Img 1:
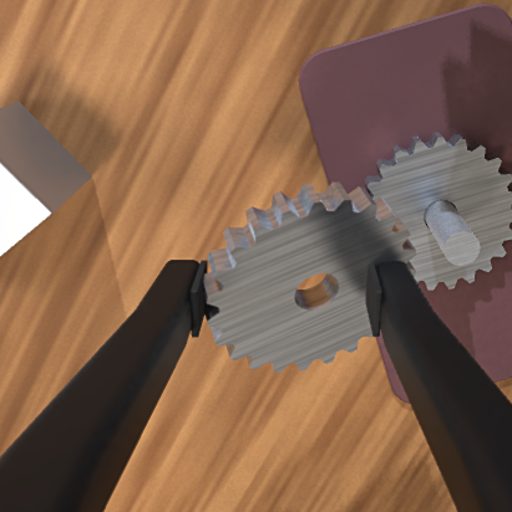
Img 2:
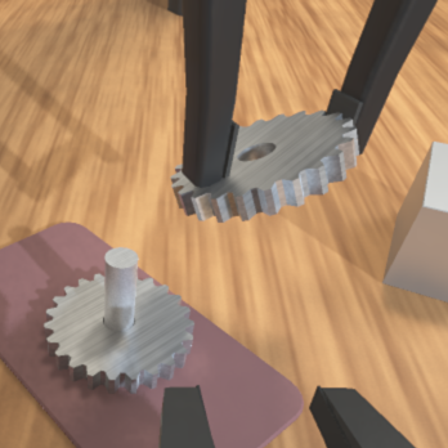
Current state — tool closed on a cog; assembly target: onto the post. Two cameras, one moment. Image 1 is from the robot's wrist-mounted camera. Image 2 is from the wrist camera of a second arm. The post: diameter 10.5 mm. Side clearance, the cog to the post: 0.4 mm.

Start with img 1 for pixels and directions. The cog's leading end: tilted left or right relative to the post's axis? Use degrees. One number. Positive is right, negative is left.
-10
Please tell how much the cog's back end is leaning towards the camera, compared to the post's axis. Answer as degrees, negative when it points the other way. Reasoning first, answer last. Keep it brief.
Leading end at (307, 271)
10 mm back along its center line: (320, 298)
If it were straight, that would be at (308, 289)
The difference has a component of 14.3 px away from the camera
At about 3.9 px/mm, that's 14.3 / 3.9 = 3.7 mm
Its back end leans asin(3.7 / 10) = 22° that way, so its leading end points towards the camera
=> -22
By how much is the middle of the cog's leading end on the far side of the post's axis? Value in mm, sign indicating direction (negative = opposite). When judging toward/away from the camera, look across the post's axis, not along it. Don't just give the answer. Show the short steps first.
Img 1: leading end at (307, 271), post at (461, 248)
Img 2: leading end at (261, 174), post at (121, 257)
Let g be the gap along the axis, d the offset away from img 1's camera, and s the offset to the right in img 1
s ≈ -40.9 mm
In img 1 it looks -15.1 mm out along the axis: 0.44 g + 0.87 d + 0.21 s = -15.1
In img 2 it looks 26.6 mm out along the axis: 0.78 g + 0.44 d - 0.44 s = 26.6
Solving: g = 21.3 mm, d = -18.3 mm
=> -18.3
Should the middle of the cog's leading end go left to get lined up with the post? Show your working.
Leading end at (307, 271), post at (461, 248)
Gap along the axis ≈ 21.1 mm
Pushed straight on, it lands at (305, 241)
Its miss has a component of 144.7 px left
Scale that way ≈ 3.54 px/mm
Offset = 144.7 / 3.54 = 40.9 mm
=> No
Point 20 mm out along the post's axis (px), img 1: (480, 277)
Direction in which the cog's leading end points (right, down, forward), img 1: [-0.36, -0.50, 0.79]
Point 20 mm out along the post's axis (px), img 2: (123, 203)
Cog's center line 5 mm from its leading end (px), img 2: (258, 159)
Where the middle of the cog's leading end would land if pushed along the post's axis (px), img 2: (247, 231)
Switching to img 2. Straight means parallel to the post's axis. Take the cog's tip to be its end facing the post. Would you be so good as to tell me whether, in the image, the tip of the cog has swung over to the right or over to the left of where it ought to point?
It has swung 24° over to the right.
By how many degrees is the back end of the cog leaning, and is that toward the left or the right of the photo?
24°, toward the left.
